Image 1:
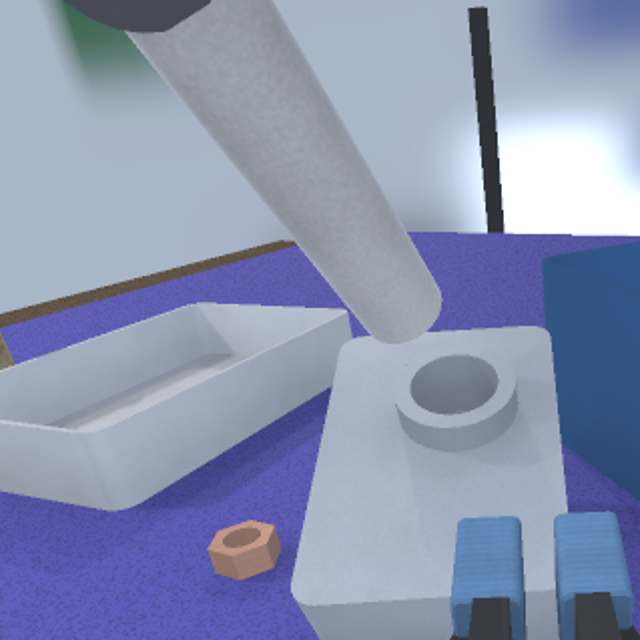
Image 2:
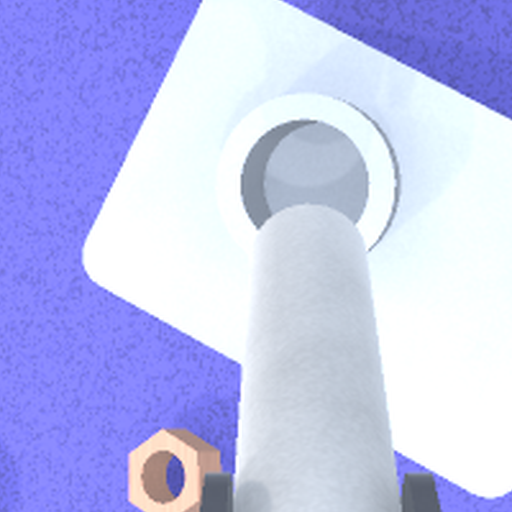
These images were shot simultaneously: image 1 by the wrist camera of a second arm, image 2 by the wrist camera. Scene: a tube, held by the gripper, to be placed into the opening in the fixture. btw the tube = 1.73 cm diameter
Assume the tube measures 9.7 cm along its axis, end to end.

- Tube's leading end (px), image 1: [402, 308]
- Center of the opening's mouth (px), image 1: [454, 383]
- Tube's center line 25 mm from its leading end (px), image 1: [345, 224]
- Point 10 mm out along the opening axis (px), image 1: [448, 352]
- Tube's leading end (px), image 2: [308, 259]
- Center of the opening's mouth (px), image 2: [304, 185]
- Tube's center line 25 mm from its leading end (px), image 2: [311, 331]
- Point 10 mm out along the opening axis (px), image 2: [293, 186]
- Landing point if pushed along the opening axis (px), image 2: [339, 246]
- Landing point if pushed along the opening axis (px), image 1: [427, 413]
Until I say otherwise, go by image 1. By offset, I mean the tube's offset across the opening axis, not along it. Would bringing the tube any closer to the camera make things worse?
Yes
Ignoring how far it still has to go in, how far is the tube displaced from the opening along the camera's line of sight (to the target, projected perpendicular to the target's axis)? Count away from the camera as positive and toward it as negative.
-9 mm
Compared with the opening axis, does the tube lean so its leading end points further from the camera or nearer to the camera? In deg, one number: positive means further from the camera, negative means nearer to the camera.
16
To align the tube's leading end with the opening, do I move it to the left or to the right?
Right
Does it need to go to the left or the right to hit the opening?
right
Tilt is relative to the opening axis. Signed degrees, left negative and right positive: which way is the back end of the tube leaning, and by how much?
-14°
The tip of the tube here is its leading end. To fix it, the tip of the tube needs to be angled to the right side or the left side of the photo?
It needs to be angled to the left side.
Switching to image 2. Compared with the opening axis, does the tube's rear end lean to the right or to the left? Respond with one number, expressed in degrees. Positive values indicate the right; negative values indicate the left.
10
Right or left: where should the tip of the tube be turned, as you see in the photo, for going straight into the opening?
right
